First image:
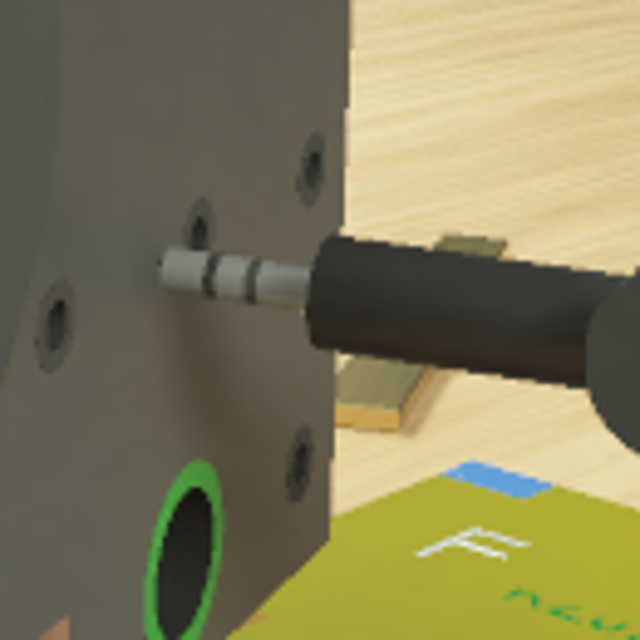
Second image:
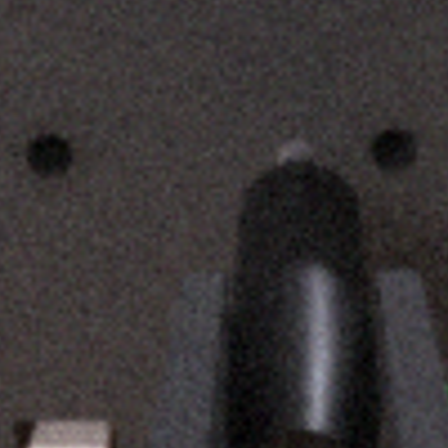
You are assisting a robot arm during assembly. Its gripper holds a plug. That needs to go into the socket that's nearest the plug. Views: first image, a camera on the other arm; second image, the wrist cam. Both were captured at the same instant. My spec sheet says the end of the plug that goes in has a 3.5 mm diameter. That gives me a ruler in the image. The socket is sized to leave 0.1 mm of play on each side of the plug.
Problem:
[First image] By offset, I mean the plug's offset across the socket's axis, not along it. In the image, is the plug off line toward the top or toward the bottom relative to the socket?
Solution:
Toward the bottom
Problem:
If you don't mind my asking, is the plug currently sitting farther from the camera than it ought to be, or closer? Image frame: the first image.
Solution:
closer
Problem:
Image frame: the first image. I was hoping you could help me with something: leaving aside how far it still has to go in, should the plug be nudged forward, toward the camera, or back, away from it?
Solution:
back
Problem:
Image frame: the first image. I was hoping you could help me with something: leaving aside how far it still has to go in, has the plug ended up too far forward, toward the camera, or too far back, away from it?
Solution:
forward
